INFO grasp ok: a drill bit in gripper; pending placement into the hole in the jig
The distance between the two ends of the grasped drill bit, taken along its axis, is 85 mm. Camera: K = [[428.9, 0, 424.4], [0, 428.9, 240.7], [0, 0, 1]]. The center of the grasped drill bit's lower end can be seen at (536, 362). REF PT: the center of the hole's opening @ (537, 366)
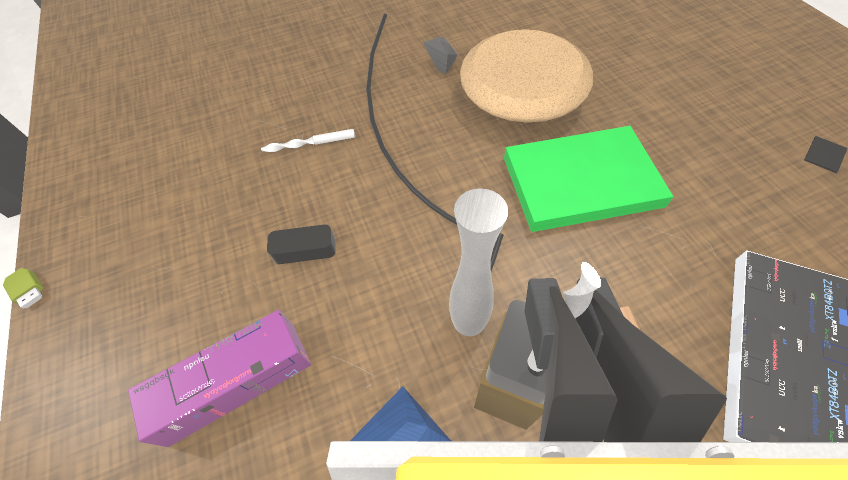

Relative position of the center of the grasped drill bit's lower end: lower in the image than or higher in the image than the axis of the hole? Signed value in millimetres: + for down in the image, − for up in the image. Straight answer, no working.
0

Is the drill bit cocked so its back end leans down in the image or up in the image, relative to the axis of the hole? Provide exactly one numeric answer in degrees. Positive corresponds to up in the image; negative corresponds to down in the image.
0
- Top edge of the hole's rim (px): (536, 356)
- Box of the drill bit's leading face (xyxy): [529, 355, 544, 370]
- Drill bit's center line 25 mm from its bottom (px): (547, 344)
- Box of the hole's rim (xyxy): [527, 356, 547, 376]
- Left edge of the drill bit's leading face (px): (529, 362)
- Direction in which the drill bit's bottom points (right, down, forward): [0.05, 0.52, 0.85]
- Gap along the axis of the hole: 8 mm
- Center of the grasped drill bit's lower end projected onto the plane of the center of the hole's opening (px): (533, 367)
